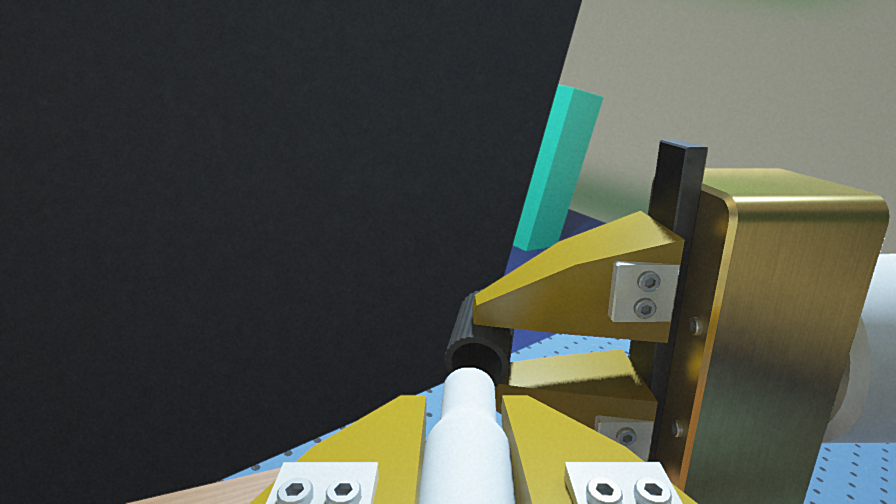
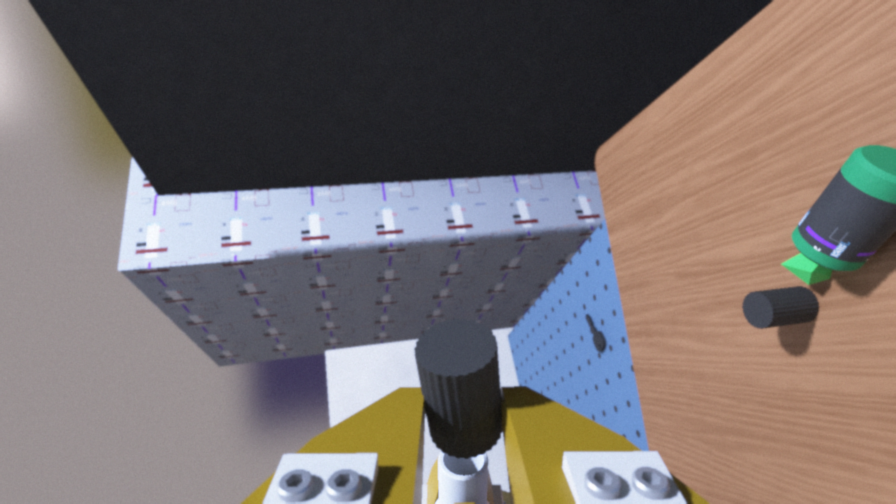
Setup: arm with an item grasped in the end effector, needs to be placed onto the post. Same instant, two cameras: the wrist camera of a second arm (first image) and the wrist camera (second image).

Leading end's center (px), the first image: x=476, y=364
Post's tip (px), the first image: x=469, y=389
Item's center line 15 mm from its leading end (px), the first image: x=482, y=336
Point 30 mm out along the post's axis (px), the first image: x=470, y=337
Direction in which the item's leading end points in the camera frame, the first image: [-0.19, 0.42, -0.89]
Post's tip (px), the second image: x=463, y=459
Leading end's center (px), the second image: x=466, y=426
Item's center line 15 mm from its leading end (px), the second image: x=460, y=387
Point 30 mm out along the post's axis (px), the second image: x=464, y=373
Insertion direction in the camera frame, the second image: [0.00, 0.92, 0.40]
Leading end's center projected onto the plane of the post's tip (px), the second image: x=465, y=464
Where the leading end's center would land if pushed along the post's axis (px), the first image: x=476, y=391
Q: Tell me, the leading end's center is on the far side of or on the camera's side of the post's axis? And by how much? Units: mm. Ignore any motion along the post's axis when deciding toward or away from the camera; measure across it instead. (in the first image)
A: 0.5 mm to the far side
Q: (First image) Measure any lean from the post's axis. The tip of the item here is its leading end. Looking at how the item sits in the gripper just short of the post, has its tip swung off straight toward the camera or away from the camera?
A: Its tip has swung 6° away from the camera.
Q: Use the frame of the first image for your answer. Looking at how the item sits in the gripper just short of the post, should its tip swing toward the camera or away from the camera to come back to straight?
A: Its tip should swing 6° toward the camera.
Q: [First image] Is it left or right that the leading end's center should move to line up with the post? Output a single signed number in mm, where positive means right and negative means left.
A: -2.1
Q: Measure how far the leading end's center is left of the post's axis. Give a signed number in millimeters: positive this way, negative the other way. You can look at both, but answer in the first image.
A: -2.1
